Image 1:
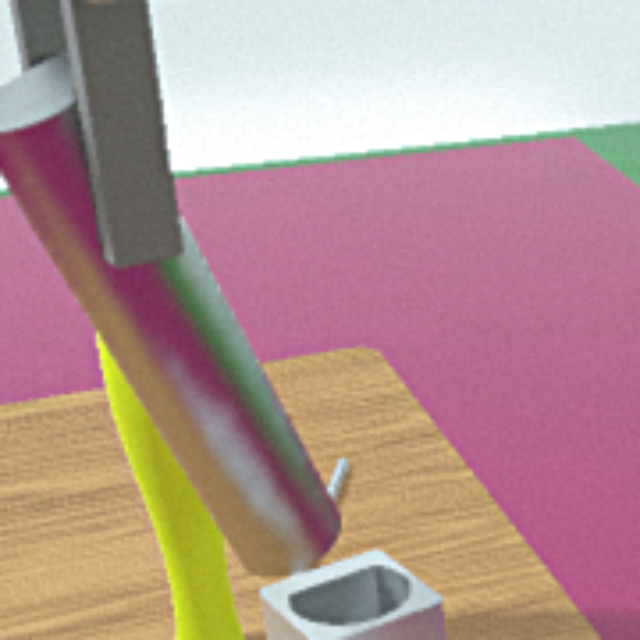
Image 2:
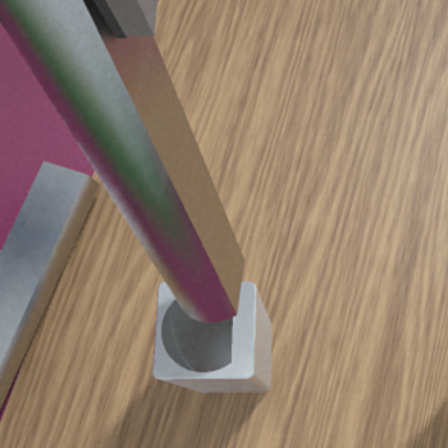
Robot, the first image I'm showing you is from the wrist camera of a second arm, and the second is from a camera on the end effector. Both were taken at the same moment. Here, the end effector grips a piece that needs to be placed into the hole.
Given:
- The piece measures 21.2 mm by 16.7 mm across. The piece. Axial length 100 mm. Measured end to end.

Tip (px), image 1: (289, 535)
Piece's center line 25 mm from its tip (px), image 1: (237, 445)

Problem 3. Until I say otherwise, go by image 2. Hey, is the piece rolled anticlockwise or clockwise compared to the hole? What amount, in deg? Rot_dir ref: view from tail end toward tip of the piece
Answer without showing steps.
1 deg clockwise

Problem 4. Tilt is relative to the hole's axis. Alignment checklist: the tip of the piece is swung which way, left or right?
right

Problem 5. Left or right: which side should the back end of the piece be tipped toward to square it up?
Right
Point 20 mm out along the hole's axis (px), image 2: (190, 315)
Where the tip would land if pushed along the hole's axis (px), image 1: (298, 596)
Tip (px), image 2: (218, 287)
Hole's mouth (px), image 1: (350, 593)
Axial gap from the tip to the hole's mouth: 13.6 mm
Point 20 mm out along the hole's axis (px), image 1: (338, 503)
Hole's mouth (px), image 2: (205, 328)

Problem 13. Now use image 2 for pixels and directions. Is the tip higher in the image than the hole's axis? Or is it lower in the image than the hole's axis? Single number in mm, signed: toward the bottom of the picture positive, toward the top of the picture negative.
-8.6

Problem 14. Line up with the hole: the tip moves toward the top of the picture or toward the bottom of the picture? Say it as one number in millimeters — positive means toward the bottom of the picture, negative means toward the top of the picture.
+8.6
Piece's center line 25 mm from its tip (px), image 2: (186, 224)
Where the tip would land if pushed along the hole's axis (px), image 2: (226, 298)

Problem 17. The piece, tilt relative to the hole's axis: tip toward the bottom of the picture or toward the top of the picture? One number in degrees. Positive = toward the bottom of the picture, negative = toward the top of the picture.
+21

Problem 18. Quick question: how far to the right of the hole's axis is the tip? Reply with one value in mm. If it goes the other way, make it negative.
+5.4

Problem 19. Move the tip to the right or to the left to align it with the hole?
Left
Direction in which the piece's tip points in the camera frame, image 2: [0.10, 0.55, 0.83]

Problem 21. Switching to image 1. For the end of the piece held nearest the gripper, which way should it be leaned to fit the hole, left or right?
right

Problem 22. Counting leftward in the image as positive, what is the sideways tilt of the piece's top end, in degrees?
16°

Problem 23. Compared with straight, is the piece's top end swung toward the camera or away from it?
The top end is swung toward the camera.

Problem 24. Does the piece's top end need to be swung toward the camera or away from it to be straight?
The top end needs to be swung away from the camera.
